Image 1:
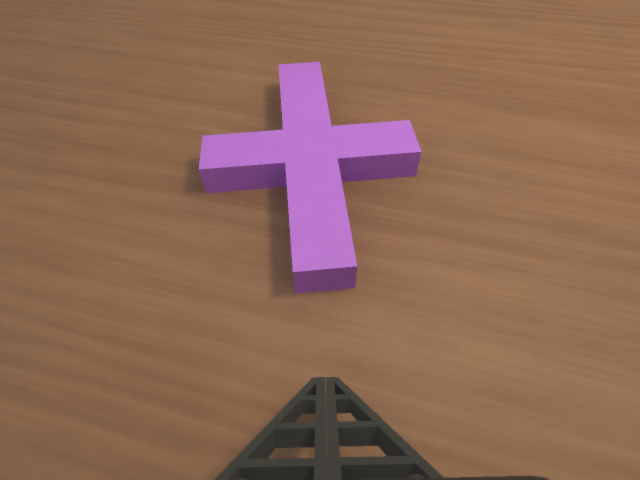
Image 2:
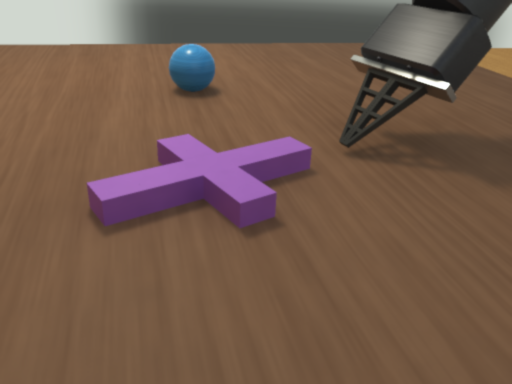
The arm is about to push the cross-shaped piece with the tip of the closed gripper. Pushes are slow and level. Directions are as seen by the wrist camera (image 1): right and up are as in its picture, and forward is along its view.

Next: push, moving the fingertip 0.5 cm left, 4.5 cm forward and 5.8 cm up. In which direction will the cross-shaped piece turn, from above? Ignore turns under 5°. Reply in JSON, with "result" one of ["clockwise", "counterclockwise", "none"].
{"result": "none"}

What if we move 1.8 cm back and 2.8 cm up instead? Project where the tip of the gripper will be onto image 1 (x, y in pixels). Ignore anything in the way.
(326, 318)

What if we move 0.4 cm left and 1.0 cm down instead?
(314, 408)
